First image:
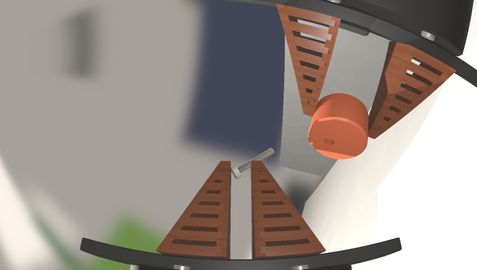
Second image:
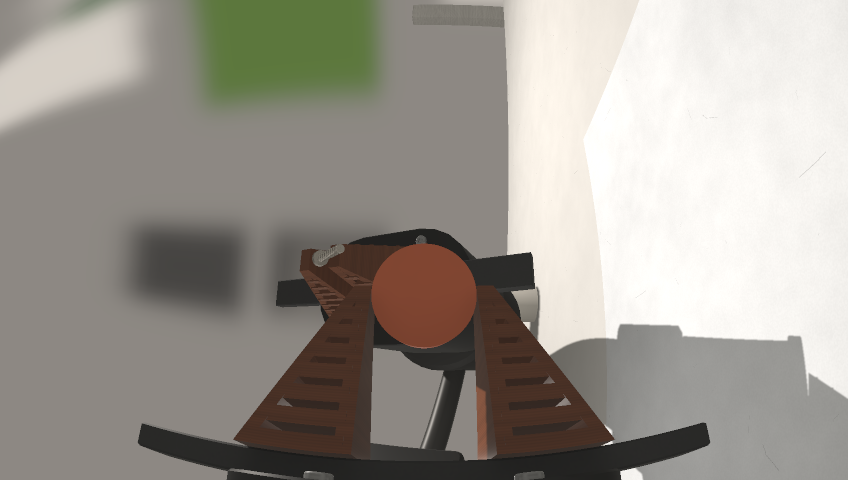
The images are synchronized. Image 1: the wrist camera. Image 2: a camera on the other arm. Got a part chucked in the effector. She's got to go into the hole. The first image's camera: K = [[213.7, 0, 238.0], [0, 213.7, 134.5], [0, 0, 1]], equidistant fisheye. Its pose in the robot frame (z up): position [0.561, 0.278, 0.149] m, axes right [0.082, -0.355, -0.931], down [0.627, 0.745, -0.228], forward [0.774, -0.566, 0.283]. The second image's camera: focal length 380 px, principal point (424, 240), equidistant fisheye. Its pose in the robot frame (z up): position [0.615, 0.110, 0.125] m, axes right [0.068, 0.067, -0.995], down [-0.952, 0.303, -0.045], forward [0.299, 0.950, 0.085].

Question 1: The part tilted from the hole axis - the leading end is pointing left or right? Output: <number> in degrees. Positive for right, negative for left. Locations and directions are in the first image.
33
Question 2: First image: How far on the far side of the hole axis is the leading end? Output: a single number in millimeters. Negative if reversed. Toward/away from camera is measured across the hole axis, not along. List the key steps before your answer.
Leading end at (272, 150), hole at (329, 141)
Gap along the axis ≈ 3.5 mm
Pushed straight in, it lands at (274, 144)
Its miss has a component of 20.1 px away from the camera
Scale that way ≈ 1.34 px/mm
Offset = 20.1 / 1.34 = 15.0 mm
So: 15.0
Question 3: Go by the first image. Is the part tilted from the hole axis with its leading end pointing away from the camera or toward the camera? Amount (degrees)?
3° toward
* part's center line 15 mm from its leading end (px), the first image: (246, 166)
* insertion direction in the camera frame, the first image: [0.42, -0.73, 0.55]
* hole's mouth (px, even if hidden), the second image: (413, 296)
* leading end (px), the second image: (340, 248)
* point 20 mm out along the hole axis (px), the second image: (415, 305)
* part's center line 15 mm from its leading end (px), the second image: (325, 255)
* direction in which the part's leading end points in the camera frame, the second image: [0.55, -0.20, -0.81]
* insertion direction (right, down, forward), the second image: [0.00, -0.30, -0.95]
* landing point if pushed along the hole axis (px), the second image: (338, 245)
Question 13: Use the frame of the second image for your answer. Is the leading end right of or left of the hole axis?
left
